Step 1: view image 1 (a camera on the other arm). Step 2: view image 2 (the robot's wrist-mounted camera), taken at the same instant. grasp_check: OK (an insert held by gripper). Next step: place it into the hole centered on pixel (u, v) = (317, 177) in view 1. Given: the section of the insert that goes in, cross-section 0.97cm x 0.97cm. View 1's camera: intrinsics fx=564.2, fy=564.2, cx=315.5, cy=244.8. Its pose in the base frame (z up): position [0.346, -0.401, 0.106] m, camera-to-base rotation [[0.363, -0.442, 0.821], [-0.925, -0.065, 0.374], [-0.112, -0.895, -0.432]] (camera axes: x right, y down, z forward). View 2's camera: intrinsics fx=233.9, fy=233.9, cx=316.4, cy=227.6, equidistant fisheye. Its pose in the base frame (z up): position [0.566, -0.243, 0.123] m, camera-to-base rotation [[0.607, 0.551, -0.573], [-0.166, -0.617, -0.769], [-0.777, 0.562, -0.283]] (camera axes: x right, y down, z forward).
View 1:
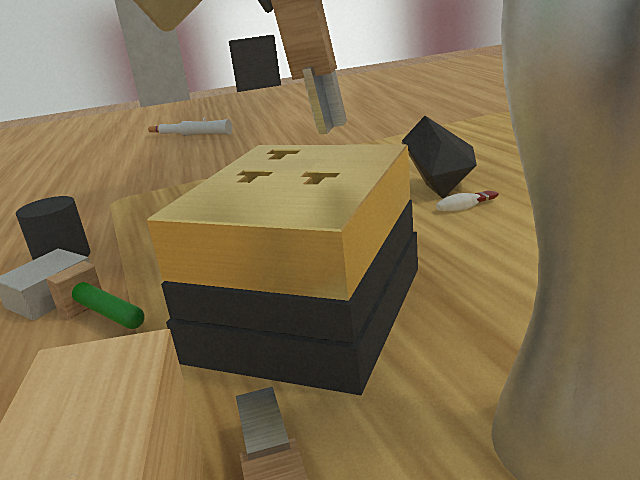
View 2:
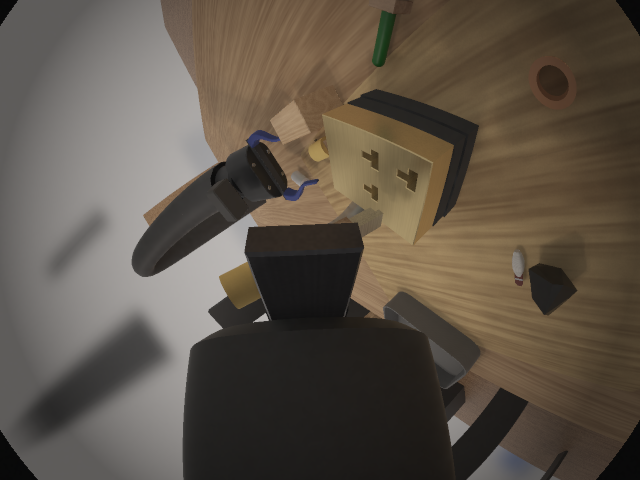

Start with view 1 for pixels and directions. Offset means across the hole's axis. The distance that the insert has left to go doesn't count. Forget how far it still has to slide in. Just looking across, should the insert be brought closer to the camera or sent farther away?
closer
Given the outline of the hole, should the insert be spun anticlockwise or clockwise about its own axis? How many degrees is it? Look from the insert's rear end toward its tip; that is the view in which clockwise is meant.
Anticlockwise, 1°
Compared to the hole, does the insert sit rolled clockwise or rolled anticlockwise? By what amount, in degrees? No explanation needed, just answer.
Clockwise, 1°
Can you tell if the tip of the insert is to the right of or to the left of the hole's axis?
Right
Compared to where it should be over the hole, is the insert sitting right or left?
right
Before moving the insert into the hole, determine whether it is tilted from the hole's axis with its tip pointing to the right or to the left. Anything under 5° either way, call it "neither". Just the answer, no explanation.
Right
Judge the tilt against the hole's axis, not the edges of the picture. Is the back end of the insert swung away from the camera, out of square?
No
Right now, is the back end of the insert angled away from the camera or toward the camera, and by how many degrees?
Toward the camera, 3 degrees
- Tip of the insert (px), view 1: (328, 128)
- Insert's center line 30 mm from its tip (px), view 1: (304, 33)
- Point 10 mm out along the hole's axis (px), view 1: (313, 146)
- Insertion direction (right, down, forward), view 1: [0.11, 0.89, 0.43]
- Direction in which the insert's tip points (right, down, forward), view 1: [0.25, 0.85, 0.47]
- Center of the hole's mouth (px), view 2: (370, 191)
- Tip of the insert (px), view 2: (376, 214)
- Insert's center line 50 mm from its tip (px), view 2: (291, 260)
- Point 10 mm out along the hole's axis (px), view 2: (358, 199)
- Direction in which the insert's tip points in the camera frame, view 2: [0.85, -0.43, 0.31]
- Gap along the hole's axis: 1.12 cm
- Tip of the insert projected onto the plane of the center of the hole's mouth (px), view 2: (389, 203)
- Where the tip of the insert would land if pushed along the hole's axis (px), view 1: (332, 162)
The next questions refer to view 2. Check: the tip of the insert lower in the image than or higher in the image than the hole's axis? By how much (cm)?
Lower, 1.21 cm
